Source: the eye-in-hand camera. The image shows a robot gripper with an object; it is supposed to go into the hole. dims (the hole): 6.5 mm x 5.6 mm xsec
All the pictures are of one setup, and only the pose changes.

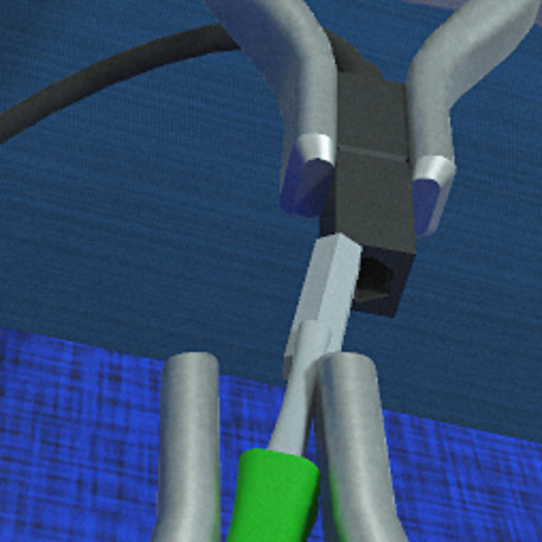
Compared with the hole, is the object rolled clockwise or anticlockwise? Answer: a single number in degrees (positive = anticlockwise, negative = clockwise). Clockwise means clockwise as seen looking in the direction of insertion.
+9
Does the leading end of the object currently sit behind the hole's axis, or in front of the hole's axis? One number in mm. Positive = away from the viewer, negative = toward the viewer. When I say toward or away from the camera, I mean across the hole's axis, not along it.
-6.0
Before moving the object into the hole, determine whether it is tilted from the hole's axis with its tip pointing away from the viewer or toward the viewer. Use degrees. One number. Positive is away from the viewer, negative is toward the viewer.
+2
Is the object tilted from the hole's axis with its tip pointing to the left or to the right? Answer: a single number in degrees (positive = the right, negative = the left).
+9
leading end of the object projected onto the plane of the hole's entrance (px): x=338, y=238

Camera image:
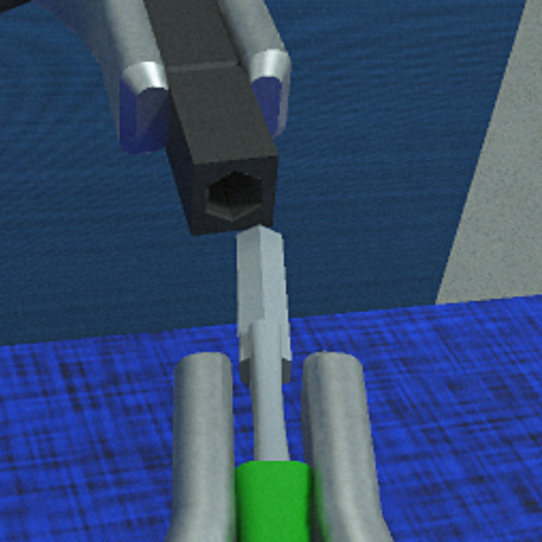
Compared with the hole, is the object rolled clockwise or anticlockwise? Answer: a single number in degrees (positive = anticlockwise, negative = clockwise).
+2
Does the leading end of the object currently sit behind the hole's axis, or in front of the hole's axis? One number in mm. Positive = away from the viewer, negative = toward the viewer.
+7.1
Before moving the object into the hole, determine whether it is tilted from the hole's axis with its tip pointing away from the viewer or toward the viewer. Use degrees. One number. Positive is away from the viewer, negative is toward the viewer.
+4
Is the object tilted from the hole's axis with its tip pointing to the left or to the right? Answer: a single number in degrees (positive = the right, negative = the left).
+11
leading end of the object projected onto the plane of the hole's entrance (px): x=257, y=239

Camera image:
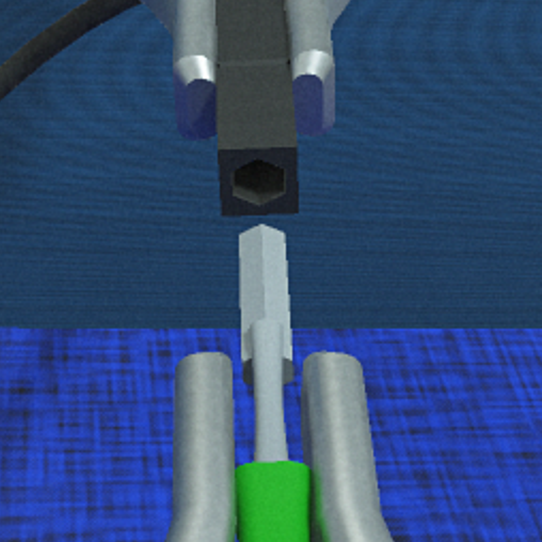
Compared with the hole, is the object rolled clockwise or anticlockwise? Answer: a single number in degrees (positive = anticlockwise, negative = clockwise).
0
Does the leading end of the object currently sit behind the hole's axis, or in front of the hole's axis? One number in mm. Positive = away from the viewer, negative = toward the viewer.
0.0
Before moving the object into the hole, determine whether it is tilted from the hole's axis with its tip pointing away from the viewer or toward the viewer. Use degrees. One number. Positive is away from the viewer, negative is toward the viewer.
0
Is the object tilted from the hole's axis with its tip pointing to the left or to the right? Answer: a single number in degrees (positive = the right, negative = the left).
0
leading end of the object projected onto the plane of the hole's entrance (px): x=259, y=182

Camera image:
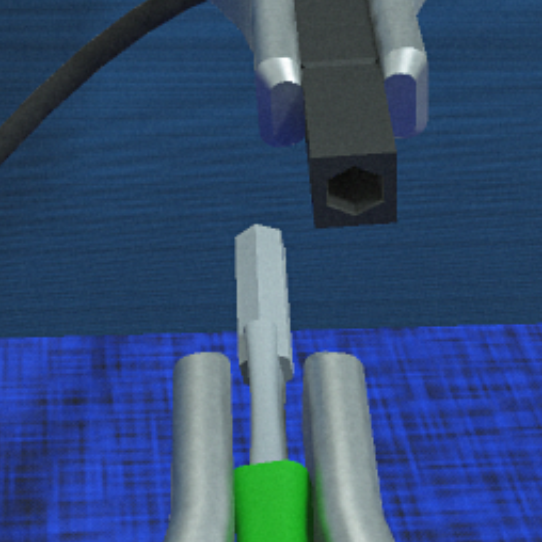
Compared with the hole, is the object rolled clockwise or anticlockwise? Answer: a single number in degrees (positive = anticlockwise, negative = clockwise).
+7
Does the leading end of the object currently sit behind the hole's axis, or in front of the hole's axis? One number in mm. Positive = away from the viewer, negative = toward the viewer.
+4.4
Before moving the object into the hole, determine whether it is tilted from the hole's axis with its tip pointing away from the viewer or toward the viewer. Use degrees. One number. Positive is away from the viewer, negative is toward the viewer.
0
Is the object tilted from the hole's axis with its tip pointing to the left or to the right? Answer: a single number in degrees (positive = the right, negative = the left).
0
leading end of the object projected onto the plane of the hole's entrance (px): x=259, y=230

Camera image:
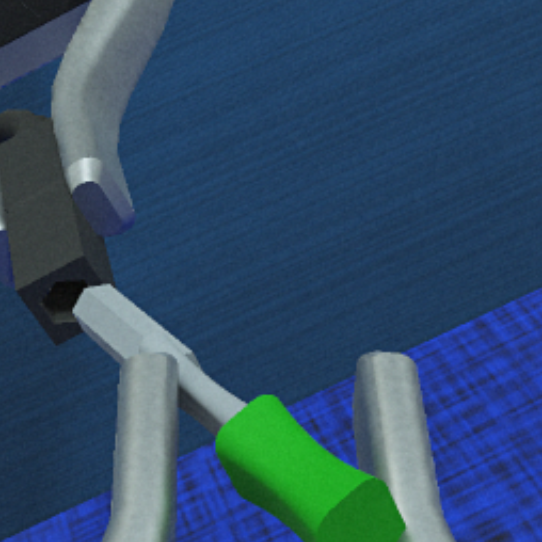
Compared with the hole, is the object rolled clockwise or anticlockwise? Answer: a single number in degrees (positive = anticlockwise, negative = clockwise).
-4
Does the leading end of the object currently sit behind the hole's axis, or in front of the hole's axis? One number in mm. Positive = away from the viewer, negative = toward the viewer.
-8.3
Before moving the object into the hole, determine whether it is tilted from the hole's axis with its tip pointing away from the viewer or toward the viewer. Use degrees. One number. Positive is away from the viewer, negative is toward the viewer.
+9
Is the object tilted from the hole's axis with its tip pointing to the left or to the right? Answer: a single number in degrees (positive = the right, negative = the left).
-20
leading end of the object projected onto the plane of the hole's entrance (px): x=80, y=239

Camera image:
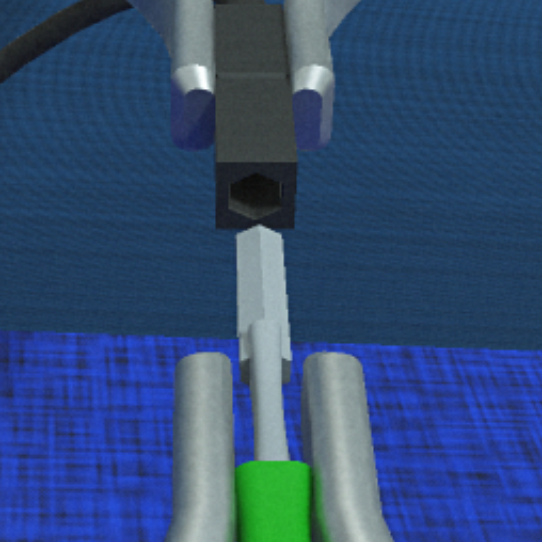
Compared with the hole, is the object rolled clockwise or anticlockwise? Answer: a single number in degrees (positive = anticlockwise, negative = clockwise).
0
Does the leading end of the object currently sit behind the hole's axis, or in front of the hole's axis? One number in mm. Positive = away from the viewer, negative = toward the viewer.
0.0
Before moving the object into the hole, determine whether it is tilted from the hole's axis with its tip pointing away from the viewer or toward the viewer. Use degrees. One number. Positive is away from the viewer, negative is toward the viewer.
0
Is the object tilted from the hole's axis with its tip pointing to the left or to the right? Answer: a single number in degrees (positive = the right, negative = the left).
0
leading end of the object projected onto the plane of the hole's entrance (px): x=256, y=196

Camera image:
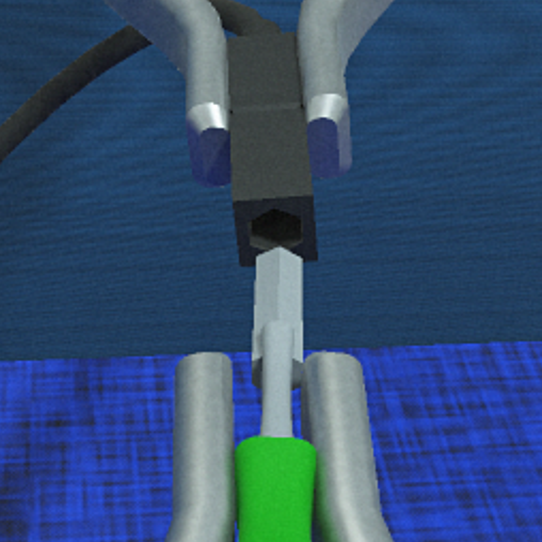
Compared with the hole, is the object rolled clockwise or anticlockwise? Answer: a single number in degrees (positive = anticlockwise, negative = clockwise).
-6
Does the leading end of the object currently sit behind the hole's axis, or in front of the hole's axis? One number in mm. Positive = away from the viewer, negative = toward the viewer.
0.0
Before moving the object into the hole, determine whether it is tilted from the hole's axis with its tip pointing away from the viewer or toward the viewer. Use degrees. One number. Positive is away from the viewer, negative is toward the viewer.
+9
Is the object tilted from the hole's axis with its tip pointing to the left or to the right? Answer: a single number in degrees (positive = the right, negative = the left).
+3
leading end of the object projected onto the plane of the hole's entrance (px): x=276, y=231

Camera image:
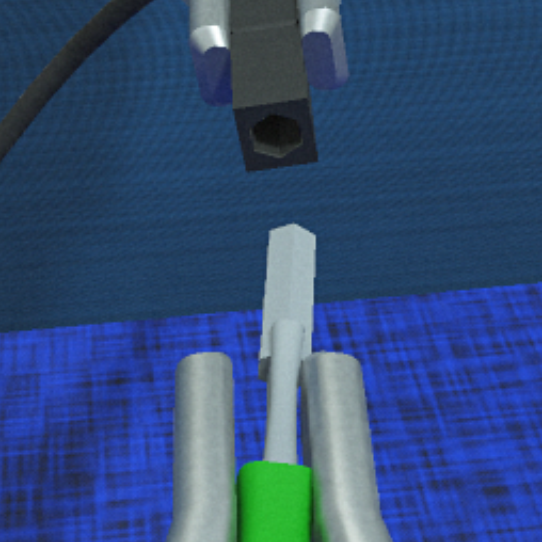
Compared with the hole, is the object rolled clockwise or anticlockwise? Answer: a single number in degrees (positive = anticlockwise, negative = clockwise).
-14
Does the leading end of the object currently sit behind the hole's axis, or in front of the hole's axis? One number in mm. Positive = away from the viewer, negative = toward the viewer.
-1.5
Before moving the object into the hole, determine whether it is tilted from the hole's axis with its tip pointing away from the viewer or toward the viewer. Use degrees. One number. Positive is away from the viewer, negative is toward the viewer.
-1
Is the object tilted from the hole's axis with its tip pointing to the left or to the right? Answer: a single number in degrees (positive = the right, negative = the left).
+6
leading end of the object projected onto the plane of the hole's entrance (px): x=281, y=125
